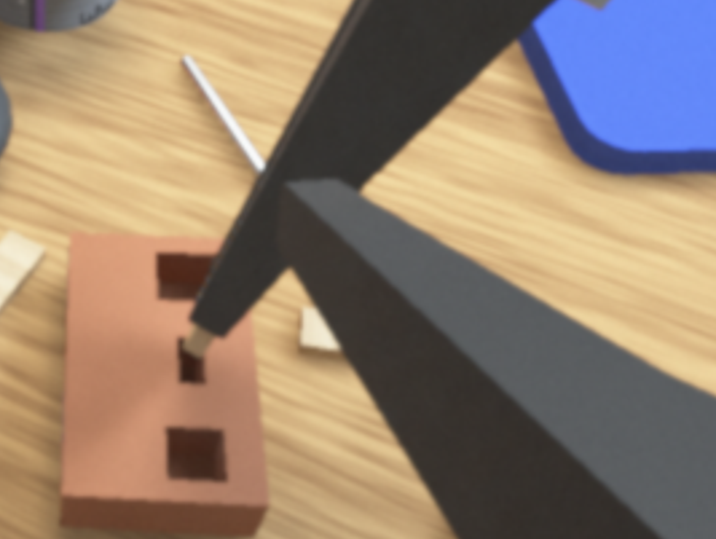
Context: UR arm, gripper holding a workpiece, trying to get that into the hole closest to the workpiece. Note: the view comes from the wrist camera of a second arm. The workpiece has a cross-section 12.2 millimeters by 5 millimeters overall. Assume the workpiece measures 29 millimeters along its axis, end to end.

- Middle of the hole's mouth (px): [191, 360]
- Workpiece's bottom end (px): [198, 337]
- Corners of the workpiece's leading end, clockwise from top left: [195, 317], [213, 327], [201, 358], [182, 347]
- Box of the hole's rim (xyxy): [176, 336, 206, 384]
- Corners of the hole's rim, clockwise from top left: [176, 336], [203, 337], [206, 384], [178, 383]
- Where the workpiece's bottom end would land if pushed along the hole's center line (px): [192, 360]
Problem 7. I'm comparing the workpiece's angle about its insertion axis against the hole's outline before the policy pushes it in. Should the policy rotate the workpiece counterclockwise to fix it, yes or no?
Yes.
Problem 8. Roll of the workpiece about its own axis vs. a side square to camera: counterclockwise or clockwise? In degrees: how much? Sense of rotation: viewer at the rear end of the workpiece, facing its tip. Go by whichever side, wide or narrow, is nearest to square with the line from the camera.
8° counterclockwise
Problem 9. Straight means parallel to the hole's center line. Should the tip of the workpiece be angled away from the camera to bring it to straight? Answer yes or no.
yes
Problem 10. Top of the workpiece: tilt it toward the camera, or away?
Toward
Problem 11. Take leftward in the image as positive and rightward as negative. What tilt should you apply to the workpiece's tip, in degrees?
-15°
